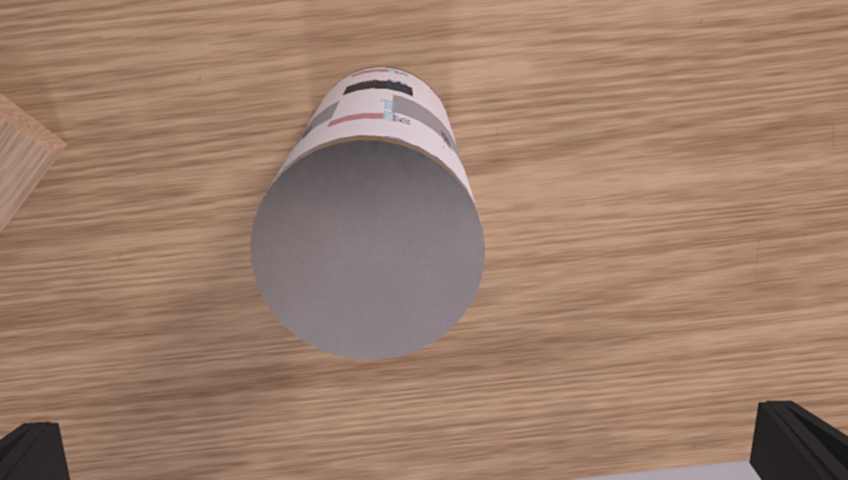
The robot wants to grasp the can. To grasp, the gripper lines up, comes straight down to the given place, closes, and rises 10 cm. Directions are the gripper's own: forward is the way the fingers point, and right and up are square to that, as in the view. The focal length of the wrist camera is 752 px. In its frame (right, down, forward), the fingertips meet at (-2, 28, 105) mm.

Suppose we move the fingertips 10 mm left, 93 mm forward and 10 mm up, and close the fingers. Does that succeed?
Yes

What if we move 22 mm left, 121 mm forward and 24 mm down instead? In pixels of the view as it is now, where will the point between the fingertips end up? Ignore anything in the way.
(336, 276)

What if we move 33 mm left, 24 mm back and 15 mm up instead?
(86, 462)

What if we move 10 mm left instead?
(341, 444)

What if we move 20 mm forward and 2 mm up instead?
(410, 361)

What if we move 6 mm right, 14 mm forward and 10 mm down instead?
(447, 443)
